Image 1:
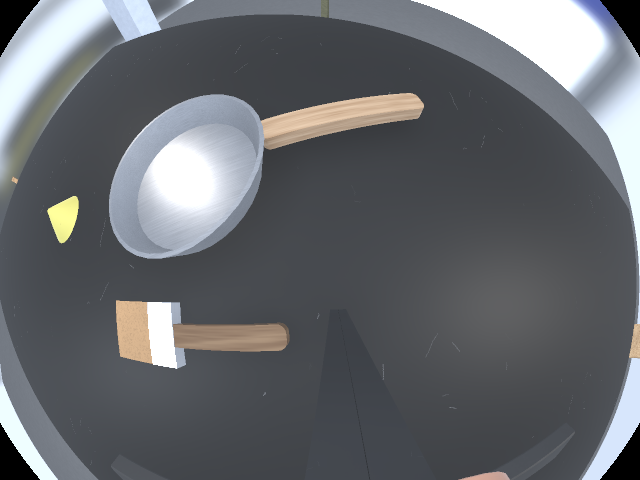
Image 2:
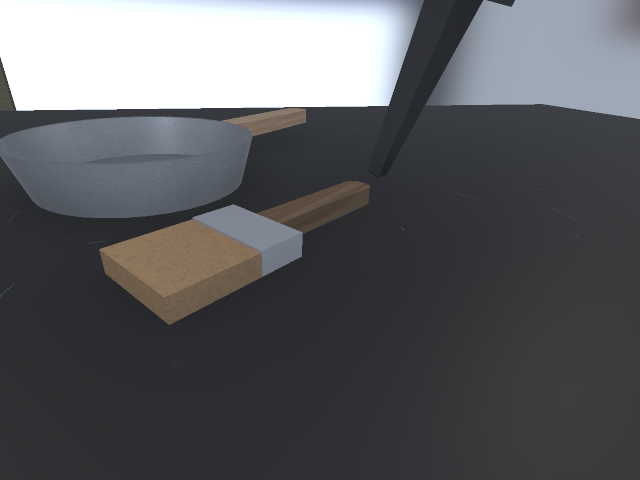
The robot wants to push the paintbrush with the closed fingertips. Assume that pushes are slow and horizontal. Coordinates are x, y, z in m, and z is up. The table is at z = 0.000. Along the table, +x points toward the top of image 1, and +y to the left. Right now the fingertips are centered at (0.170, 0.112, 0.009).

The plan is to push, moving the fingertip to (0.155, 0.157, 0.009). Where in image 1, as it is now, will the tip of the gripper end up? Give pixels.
(269, 336)

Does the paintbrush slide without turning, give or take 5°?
Yes

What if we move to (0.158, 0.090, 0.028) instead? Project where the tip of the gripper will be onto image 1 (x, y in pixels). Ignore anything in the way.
(377, 337)
